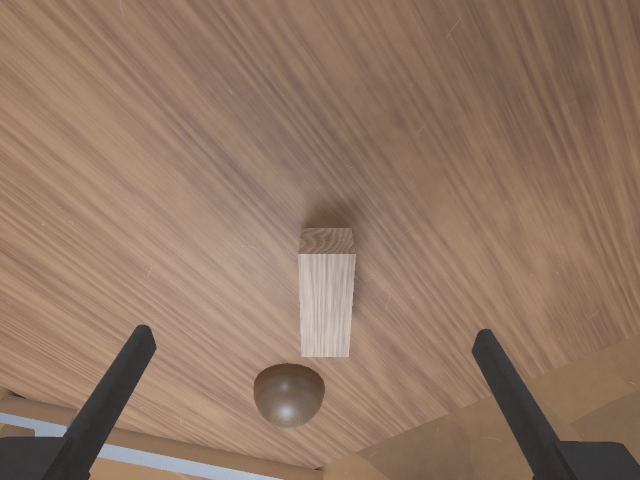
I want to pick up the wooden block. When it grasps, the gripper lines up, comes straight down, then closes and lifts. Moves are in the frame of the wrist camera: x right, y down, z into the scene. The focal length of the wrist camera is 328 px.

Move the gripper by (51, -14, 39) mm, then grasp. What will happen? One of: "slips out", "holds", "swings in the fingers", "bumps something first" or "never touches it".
bumps something first

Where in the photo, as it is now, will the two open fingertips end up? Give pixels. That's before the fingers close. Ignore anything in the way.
(315, 278) and (547, 281)
